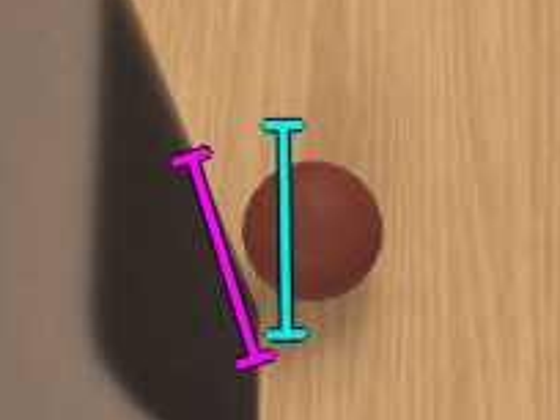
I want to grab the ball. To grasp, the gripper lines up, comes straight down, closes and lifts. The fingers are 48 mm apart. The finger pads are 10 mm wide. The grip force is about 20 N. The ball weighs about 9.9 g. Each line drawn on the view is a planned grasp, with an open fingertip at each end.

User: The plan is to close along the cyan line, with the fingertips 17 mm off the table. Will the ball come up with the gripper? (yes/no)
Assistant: yes
